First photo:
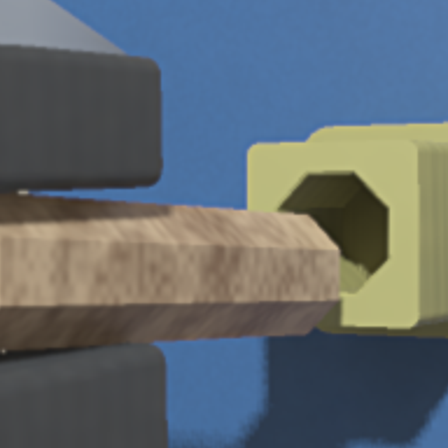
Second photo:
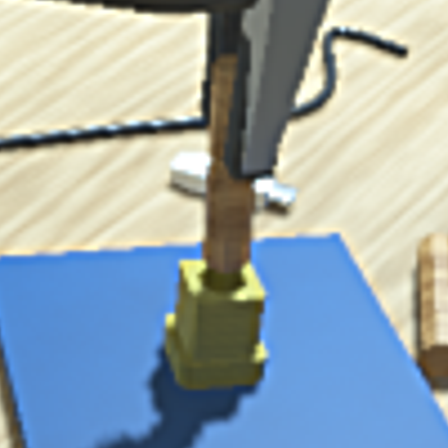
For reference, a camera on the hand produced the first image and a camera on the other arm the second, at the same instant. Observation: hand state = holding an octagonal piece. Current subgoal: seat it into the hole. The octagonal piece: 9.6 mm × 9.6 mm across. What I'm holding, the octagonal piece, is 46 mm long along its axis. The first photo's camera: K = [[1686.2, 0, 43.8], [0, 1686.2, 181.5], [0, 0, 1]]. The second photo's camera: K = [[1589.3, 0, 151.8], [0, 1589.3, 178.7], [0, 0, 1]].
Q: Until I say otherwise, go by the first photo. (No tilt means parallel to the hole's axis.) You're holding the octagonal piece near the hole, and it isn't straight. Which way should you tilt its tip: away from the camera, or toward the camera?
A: away
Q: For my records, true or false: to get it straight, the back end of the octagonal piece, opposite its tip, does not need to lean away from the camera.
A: True
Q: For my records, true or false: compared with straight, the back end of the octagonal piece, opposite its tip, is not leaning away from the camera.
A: False
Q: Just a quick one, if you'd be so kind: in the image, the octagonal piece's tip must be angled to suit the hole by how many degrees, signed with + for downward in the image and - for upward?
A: -3°
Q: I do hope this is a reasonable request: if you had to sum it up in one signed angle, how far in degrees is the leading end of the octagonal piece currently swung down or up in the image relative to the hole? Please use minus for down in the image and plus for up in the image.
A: -3°
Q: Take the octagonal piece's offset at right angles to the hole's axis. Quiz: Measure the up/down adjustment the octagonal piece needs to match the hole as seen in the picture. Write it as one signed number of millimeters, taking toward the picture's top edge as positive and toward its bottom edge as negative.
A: +3 mm
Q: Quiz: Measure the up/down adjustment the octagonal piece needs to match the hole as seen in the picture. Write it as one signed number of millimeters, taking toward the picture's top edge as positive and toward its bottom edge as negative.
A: +3 mm
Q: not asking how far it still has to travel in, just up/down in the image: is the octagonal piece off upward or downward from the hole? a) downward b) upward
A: a
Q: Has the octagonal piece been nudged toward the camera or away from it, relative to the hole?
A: Away from it
